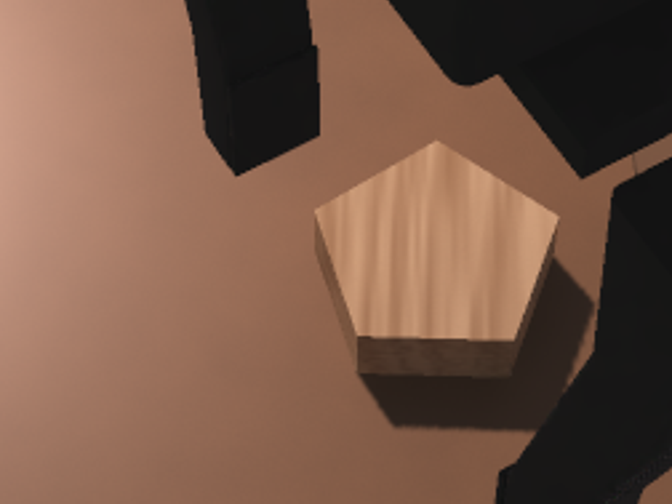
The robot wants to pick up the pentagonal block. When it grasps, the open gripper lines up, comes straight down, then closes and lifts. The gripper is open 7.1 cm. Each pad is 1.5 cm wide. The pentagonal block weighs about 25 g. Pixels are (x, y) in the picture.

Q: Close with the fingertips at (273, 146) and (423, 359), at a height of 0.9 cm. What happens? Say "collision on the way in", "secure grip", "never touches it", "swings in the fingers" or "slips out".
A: collision on the way in
